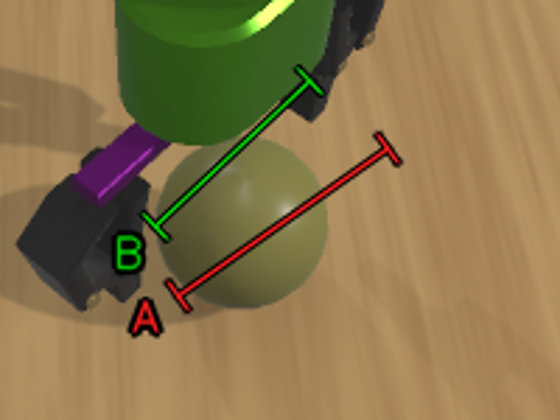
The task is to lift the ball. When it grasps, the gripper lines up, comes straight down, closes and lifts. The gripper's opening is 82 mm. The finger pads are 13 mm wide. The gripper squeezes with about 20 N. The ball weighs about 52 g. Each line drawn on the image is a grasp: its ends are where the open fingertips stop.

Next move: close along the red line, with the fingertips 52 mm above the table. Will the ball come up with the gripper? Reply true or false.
false
